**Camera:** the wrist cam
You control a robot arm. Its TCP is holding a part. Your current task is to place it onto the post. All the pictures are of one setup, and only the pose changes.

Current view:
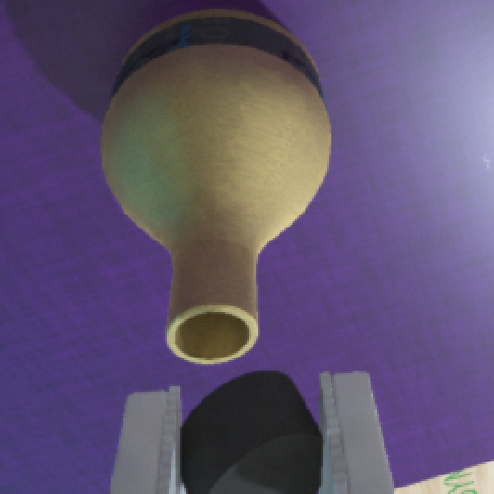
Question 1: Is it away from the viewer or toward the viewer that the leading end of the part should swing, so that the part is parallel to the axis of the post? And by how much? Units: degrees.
8 degrees toward
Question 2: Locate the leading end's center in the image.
(238, 422)
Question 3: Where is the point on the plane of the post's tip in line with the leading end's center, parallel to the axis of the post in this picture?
(237, 334)

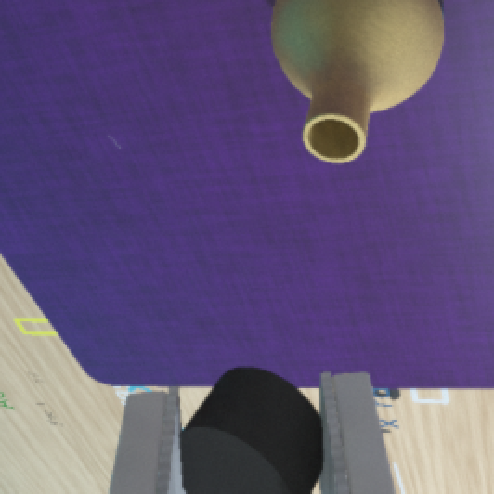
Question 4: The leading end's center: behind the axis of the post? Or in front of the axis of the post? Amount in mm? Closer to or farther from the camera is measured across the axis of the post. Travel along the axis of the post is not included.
2.9 mm in front
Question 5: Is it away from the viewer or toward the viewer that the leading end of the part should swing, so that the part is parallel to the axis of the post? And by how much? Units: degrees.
10 degrees toward
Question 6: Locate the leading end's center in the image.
(270, 420)
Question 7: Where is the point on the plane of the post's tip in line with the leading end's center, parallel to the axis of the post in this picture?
(333, 131)

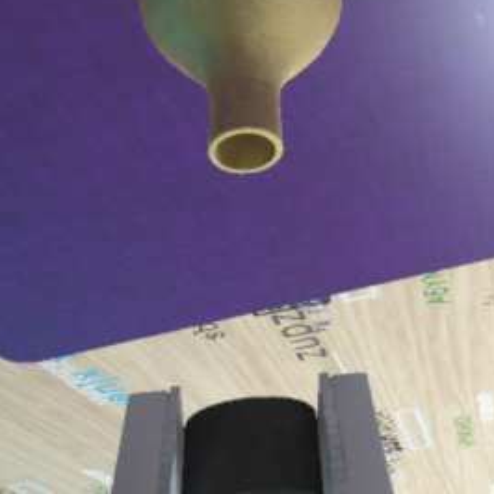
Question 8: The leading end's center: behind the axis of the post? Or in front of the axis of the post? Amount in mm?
0.0 mm
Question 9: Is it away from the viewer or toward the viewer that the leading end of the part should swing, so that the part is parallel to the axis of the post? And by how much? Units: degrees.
0 degrees
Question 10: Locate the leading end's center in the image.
(251, 419)
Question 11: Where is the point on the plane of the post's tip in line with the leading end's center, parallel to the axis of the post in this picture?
(245, 152)

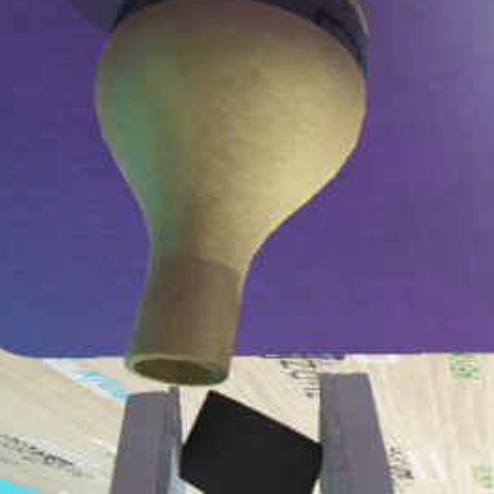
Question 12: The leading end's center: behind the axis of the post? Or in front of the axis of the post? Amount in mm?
5.4 mm behind
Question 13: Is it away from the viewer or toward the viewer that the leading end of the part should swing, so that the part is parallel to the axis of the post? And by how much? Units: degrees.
11 degrees away
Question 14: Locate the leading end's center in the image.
(267, 418)
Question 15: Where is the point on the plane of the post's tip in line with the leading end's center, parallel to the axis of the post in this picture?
(270, 392)

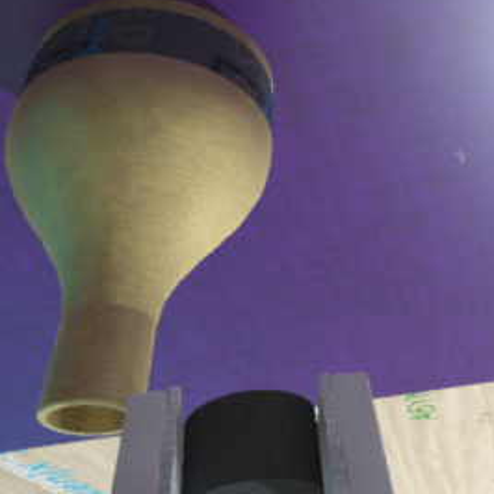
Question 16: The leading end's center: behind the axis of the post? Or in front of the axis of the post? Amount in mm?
5.7 mm in front
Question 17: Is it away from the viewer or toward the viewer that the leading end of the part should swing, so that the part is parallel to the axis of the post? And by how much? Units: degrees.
5 degrees toward
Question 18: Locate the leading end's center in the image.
(250, 419)
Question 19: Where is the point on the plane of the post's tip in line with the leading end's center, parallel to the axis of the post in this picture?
(251, 410)

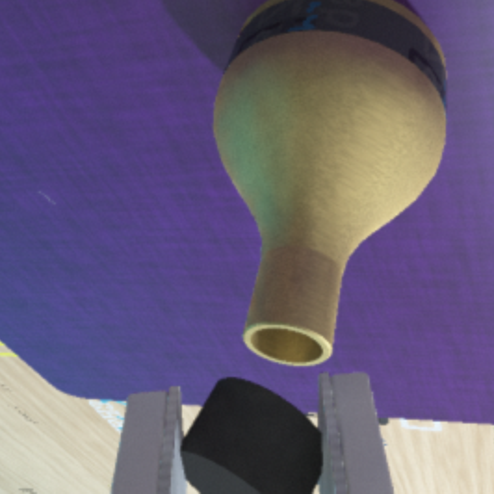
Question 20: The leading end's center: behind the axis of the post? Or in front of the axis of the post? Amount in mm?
4.8 mm in front
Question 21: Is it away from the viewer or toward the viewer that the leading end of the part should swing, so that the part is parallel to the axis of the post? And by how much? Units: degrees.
1 degree toward
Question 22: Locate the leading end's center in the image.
(271, 419)
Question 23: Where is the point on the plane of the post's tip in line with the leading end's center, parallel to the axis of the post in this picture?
(287, 334)
